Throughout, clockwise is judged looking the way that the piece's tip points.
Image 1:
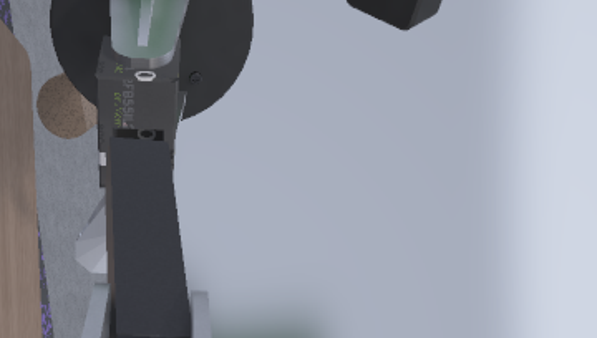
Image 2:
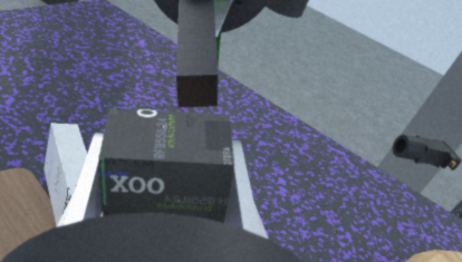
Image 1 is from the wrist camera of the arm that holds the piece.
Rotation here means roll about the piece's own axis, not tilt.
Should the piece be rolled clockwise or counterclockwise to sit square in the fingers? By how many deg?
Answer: 4° counterclockwise
